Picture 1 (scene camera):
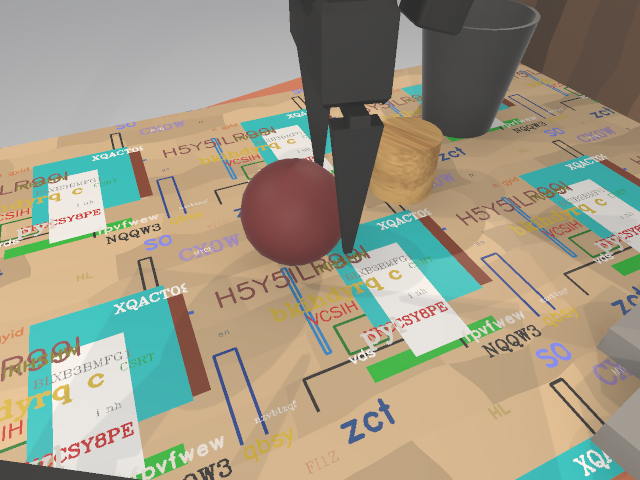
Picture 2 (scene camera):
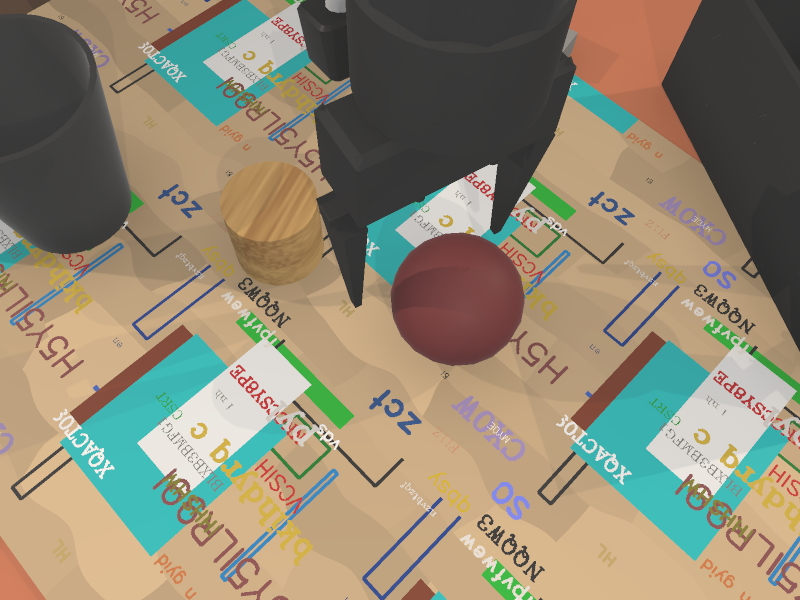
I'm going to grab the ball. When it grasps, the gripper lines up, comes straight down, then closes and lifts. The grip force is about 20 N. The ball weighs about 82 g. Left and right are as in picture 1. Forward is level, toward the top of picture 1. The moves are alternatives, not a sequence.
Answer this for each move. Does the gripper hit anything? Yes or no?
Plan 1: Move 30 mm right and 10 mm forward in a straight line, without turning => No
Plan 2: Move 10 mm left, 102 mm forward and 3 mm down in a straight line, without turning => Yes
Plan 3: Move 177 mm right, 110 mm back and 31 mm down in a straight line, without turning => Yes
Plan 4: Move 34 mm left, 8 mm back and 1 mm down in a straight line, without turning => No
